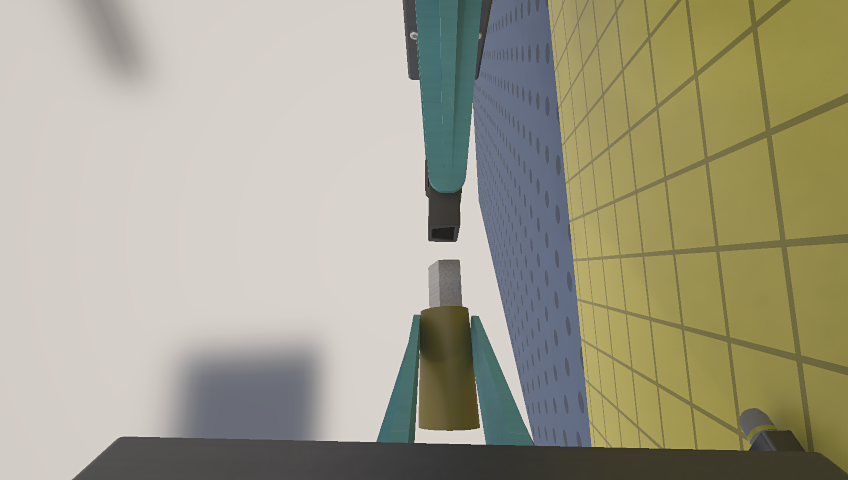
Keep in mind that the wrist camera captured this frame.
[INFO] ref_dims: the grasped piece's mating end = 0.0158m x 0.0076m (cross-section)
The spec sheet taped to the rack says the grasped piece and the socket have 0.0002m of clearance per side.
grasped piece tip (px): [442, 263]
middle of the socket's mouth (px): [443, 234]
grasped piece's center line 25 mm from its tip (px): [444, 330]
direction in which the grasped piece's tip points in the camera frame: [-0.02, -0.95, 0.31]
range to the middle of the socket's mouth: 16.4 cm
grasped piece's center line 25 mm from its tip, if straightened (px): [441, 330]
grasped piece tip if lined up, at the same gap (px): [443, 260]

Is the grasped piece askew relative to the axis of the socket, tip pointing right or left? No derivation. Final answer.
left

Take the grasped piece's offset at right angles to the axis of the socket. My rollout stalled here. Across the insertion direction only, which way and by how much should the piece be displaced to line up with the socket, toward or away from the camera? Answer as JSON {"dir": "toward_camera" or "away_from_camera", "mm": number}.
{"dir": "toward_camera", "mm": 5.8}

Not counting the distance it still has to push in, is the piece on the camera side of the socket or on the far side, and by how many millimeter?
On the far side, 5.8 mm.

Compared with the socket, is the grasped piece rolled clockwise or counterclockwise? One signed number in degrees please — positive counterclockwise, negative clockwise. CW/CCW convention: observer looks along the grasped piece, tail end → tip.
-21

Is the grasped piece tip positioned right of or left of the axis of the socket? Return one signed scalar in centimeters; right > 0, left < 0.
-0.03
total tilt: 3°
